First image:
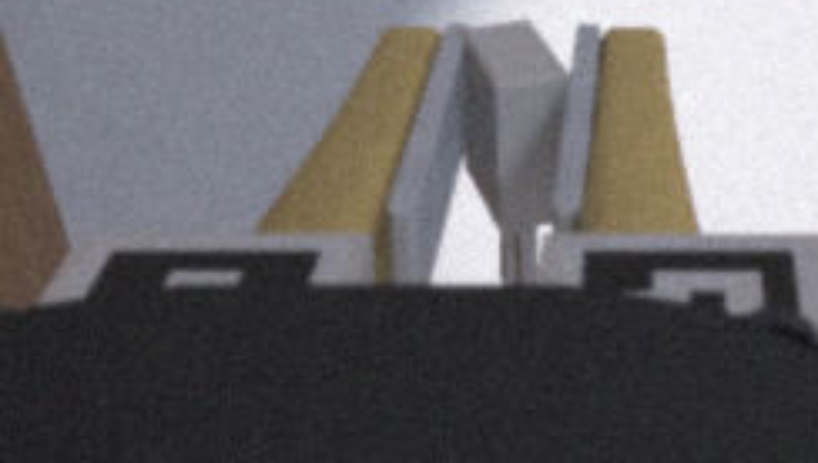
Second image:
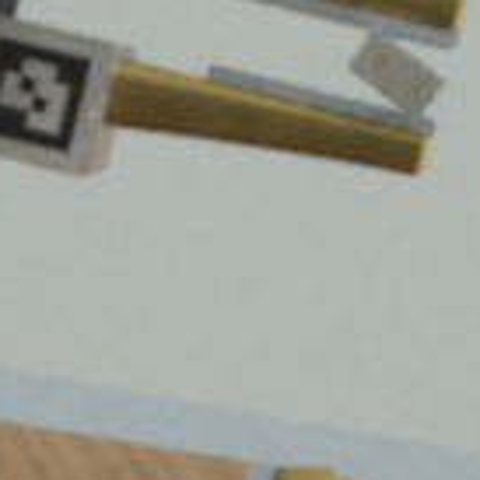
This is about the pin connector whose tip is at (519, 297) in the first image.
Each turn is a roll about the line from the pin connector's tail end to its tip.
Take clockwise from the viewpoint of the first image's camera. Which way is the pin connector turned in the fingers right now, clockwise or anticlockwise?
anticlockwise

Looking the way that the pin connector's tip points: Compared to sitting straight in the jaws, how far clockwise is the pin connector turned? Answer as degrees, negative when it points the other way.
-22

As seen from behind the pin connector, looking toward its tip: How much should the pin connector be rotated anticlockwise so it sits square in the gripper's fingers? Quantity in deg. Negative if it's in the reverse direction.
-22
